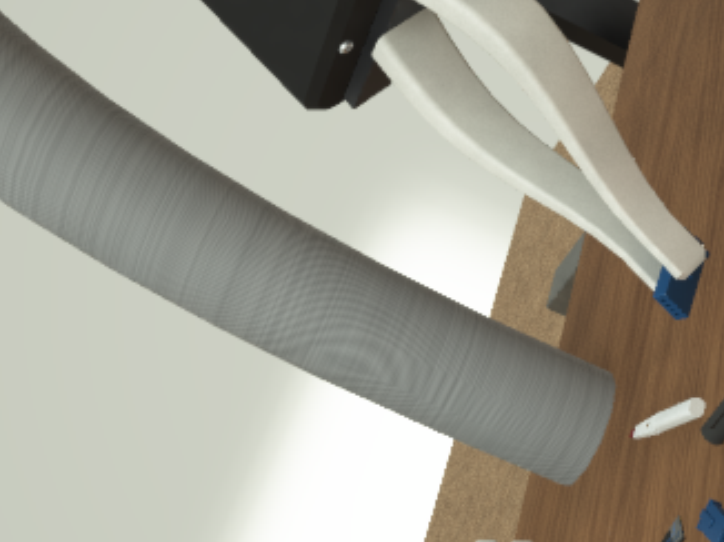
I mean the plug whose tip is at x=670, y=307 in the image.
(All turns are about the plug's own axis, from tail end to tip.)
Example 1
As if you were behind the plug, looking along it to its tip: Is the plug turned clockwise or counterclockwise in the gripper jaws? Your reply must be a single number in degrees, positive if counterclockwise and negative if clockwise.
26.7

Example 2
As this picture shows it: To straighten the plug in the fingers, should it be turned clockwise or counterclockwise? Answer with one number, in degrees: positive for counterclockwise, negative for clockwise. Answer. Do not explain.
26.7

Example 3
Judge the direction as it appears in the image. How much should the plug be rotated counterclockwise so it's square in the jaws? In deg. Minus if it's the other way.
26.7
